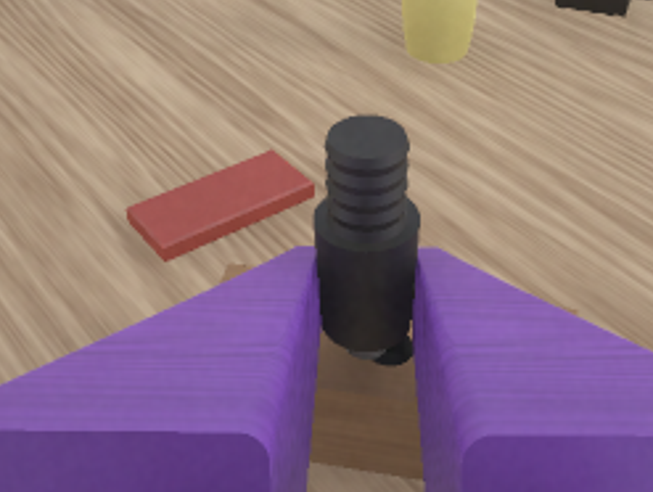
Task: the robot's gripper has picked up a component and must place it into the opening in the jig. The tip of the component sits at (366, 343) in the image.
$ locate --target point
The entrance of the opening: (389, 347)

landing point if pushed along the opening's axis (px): (366, 356)
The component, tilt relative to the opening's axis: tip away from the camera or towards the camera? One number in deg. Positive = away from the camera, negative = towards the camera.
0
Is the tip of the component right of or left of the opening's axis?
left
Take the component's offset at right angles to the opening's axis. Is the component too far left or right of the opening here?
left
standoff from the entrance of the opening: 2.9 mm
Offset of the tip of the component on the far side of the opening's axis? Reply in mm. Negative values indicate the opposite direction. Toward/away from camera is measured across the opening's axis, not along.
-2.1
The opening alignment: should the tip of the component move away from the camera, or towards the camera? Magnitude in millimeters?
2.1 mm away
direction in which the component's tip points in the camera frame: [0.01, 0.81, 0.59]
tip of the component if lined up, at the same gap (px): (390, 334)
